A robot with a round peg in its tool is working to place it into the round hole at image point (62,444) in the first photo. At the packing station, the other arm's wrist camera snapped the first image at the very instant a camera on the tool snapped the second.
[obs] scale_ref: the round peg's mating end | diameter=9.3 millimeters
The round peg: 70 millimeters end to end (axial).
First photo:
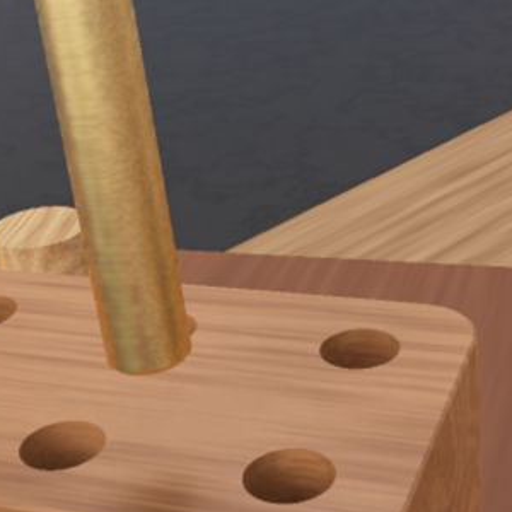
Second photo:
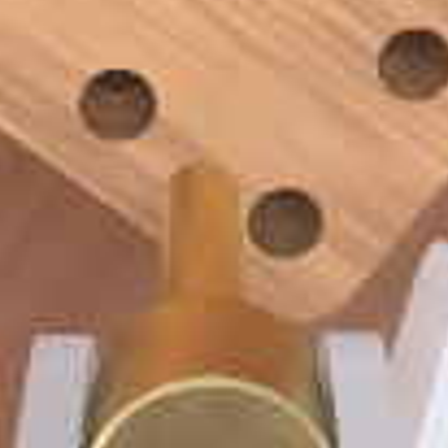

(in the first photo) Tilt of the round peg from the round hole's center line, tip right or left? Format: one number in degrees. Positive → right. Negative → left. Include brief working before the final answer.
Tip at [150, 359]
30 mm back along its center line: [100, 88]
If it were straight, that would be at [109, 94]
The difference has a component of 7.3 px left
At about 10.16 px/mm, that's 7.3 / 10.16 = 0.7 mm
Its tail end leans asin(0.7 / 30) = 1° that way, so its tip points right
Answer: 1

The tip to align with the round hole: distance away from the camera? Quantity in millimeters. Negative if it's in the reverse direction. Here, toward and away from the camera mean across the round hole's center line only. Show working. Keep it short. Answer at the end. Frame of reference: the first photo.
The first photo: tip at [150, 359], round hole at [62, 444]
The second photo: tip at [201, 196], round hole at [117, 105]
Let g be the gap along the axis, d the offset away from the first photo's camera, and s the offset to the right in the first photo
s ≈ 11.2 mm
In the first photo it looks 7.0 mm out along the axis: 0.84 g + 0.53 d - 0.02 s = 7.0
In the second photo it looks 10.1 mm out along the axis: 0.38 g - 0.93 d + 0.02 s = 10.1
Solving: g = 12.2 mm, d = -5.6 mm
Answer: 5.6

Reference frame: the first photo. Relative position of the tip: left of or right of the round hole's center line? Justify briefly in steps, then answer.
Tip at [150, 359], round hole at [62, 444]
Gap along the axis ≈ 12.2 mm
Pushed straight in, it lands at [165, 453]
Its miss has a component of 99.5 px right
Scale that way ≈ 8.87 px/mm
Offset = 99.5 / 8.87 = 11.2 mm
Answer: Right

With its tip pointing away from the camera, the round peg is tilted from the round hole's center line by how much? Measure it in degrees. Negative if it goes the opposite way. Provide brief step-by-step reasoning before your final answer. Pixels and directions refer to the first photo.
If it were straight, the round peg would be seen about 61° from end-on
It's seen about 66° from end-on
Its tail end leans 66 - 61 = 5° farther from the camera, so its tip points closer to the camera
Answer: -5

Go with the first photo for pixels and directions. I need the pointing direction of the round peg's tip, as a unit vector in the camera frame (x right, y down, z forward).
[0.14, 0.93, 0.35]

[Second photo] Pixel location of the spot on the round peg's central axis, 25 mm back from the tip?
[203, 276]

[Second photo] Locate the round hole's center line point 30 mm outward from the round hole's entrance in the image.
[109, 210]

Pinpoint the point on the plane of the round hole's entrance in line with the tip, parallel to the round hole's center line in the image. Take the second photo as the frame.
[199, 154]
